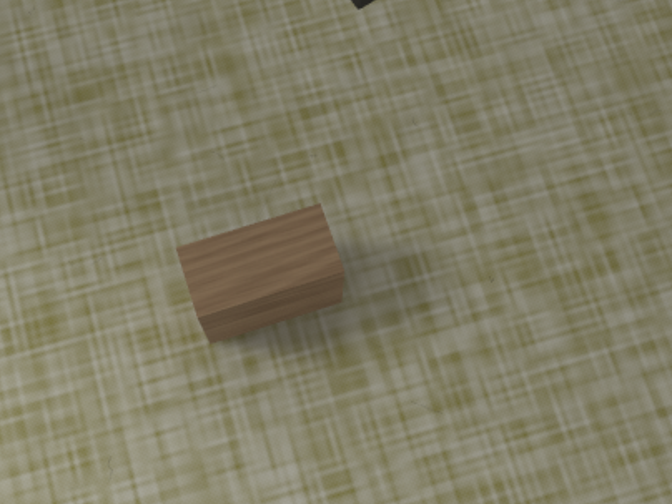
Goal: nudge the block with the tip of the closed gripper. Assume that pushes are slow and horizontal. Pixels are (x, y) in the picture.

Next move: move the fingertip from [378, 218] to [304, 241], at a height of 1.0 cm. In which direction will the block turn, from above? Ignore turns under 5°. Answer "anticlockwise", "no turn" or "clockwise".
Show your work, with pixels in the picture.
In the picture, it goes mostly left.
The center of mass is at [263, 276]. Projected to the push's height, it's at [264, 282].
The push's line passes above the center of mass.
Pushing left, above the center of mass, turns it counterclockwise.
Answer: anticlockwise
